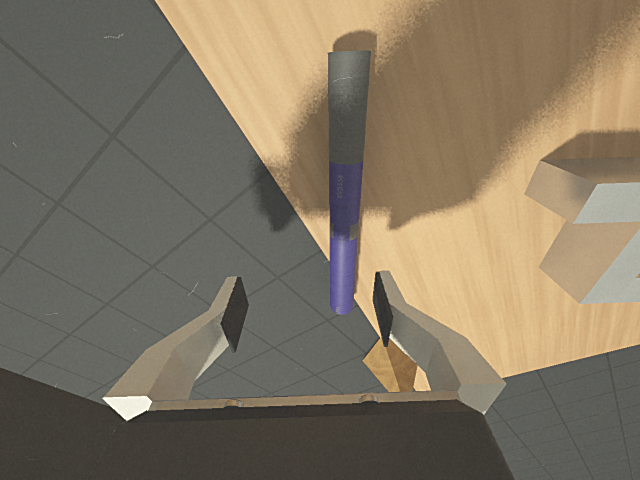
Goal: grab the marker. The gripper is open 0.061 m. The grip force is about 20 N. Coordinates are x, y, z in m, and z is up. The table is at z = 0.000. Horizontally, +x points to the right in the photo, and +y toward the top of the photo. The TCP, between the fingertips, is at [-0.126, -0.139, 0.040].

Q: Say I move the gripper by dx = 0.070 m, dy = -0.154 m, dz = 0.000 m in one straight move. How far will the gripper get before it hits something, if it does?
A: All the way
